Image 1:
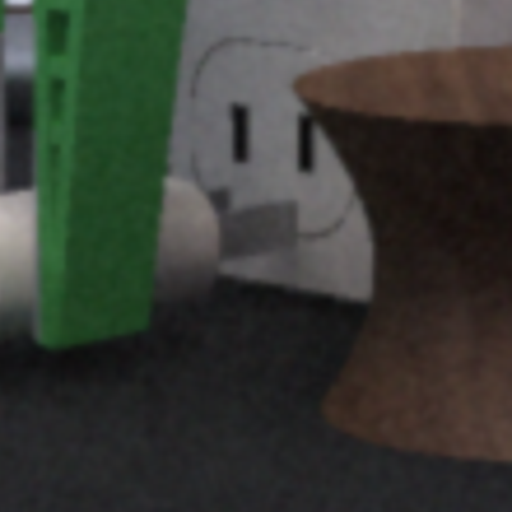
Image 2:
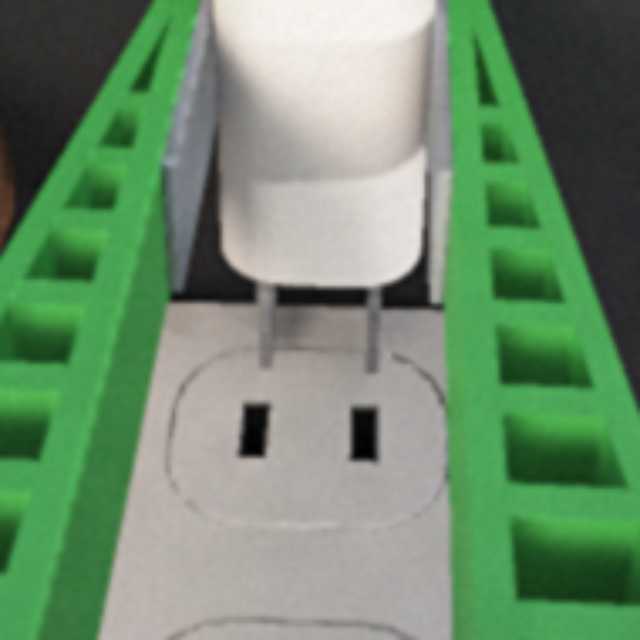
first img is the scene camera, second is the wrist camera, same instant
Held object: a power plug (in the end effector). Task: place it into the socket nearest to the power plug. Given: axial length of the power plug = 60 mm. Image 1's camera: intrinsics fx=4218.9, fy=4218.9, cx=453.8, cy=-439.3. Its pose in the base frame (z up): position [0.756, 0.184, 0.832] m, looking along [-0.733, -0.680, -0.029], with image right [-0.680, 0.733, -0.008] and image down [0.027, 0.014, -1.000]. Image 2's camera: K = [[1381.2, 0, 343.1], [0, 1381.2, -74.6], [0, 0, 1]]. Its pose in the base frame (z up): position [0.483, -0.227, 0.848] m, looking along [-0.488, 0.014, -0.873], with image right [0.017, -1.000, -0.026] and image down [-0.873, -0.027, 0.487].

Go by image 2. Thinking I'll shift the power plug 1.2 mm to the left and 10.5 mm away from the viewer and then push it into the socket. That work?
No. That move goes the wrong way. Shift the power plug 1.2 mm to the left and 10.5 mm toward the viewer. Then guide it straight in.
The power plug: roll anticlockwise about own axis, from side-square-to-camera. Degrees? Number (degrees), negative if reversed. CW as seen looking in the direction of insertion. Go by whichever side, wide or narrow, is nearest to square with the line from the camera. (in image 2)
-3
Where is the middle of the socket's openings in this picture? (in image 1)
(272, 138)
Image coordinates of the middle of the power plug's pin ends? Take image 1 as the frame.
(261, 216)
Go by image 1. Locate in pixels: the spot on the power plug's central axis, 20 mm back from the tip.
(154, 237)
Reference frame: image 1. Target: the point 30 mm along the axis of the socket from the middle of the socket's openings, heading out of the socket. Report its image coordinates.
(109, 167)
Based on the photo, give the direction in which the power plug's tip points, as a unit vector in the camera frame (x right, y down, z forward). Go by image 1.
[0.68, -0.03, 0.73]
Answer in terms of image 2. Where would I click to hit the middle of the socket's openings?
(309, 431)
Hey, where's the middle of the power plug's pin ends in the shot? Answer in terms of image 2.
(320, 354)
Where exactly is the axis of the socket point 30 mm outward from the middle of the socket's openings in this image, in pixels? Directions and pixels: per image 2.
(310, 233)
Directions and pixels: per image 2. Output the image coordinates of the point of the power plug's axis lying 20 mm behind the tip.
(321, 228)
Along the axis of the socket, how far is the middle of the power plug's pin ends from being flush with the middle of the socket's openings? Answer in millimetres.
1.4 mm
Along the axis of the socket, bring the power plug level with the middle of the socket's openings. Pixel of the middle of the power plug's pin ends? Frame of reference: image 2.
(320, 362)
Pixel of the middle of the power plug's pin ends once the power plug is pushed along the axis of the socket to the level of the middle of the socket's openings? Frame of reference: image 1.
(269, 214)
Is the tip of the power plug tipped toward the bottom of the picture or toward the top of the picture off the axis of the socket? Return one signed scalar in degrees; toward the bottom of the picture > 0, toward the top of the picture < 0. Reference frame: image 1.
0
